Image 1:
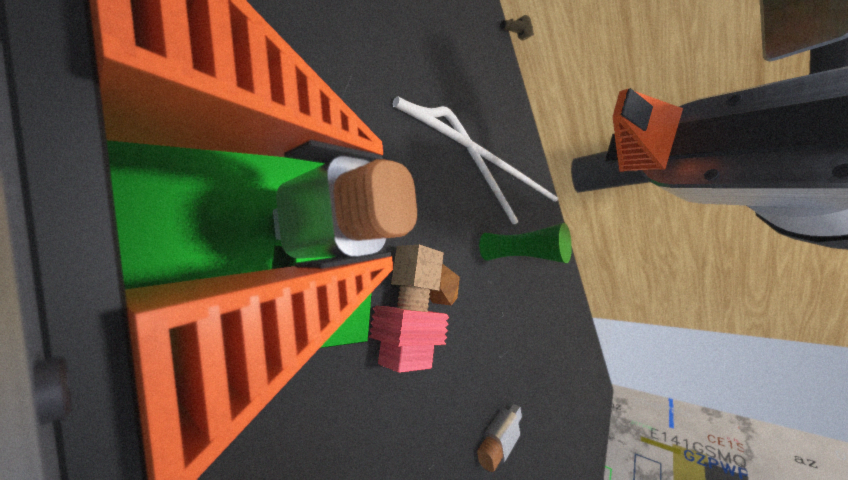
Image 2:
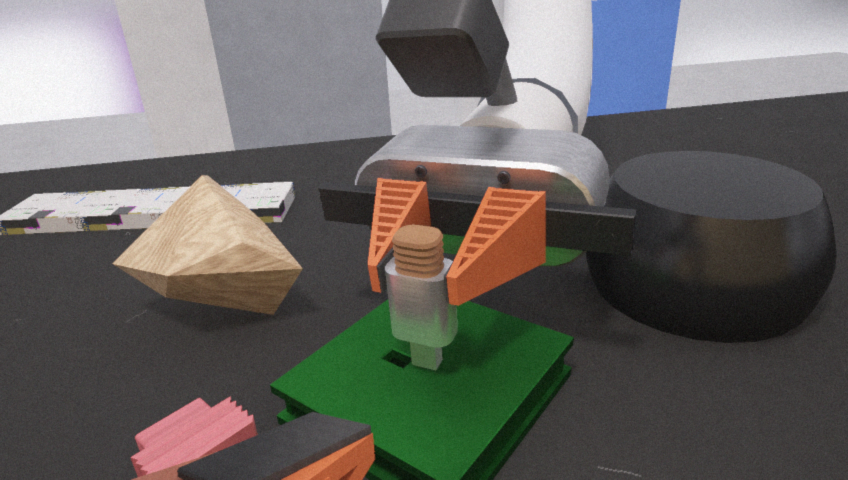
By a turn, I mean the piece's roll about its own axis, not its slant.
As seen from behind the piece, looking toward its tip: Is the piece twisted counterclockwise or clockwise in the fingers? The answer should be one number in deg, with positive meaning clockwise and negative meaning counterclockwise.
0
